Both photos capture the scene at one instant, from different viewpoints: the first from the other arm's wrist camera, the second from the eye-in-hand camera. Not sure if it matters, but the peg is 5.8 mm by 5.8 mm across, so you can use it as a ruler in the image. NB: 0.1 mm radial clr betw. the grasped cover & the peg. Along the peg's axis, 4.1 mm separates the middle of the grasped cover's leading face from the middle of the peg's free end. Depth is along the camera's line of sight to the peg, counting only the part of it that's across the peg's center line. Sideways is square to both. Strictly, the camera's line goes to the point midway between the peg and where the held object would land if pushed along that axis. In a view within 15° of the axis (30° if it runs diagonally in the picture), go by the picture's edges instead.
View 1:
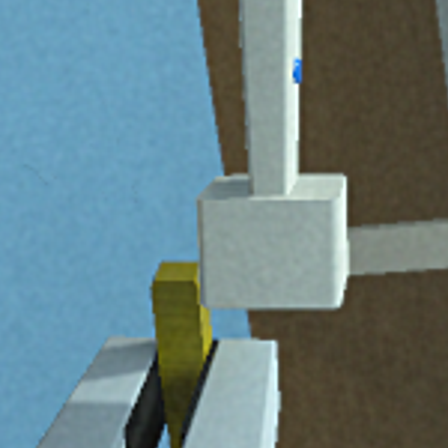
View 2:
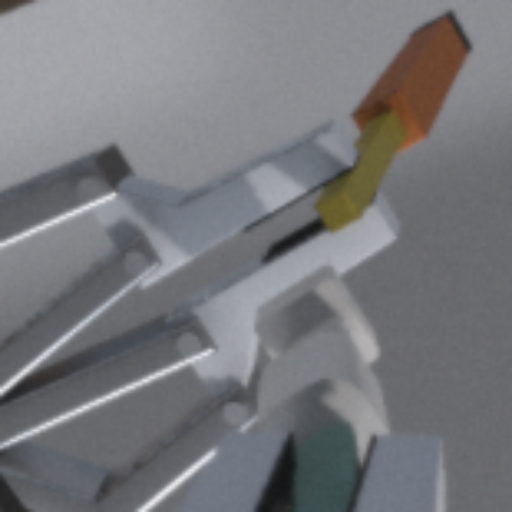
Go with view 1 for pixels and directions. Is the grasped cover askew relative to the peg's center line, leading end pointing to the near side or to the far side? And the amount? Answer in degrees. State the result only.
near side, 14.5°
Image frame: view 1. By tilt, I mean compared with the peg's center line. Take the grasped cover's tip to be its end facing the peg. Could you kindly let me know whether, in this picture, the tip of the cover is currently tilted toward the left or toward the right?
The tip is tilted toward the left.
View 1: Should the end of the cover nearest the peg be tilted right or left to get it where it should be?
right
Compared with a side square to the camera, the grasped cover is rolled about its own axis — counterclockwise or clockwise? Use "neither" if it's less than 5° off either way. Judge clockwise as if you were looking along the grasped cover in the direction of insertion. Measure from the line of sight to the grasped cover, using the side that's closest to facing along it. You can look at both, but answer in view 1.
clockwise
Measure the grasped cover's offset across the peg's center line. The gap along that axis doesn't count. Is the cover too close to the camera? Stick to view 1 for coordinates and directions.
Yes.
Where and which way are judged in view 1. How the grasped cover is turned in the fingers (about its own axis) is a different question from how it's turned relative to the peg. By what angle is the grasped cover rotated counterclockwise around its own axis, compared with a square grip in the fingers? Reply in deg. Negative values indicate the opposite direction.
29.8
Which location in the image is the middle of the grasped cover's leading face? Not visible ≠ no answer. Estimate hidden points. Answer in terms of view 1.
x=276, y=291
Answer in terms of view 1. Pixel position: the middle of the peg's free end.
x=177, y=270
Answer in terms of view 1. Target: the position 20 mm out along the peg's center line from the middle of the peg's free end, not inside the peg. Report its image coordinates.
x=164, y=115
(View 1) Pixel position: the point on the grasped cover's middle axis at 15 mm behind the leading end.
x=273, y=154
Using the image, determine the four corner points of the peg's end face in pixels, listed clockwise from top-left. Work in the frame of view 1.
x=162, y=261, x=200, y=261, x=193, y=280, x=155, y=280
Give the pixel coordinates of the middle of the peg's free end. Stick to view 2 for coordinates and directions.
x=336, y=212
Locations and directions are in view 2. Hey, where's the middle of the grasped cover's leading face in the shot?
x=315, y=322
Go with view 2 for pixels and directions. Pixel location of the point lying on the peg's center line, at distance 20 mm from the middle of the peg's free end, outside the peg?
x=311, y=254
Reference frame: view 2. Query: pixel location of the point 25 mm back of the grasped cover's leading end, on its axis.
x=318, y=366
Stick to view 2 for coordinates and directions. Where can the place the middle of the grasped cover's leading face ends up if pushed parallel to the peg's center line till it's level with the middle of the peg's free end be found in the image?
x=320, y=313
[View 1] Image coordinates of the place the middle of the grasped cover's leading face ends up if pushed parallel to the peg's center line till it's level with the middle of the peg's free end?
x=278, y=322
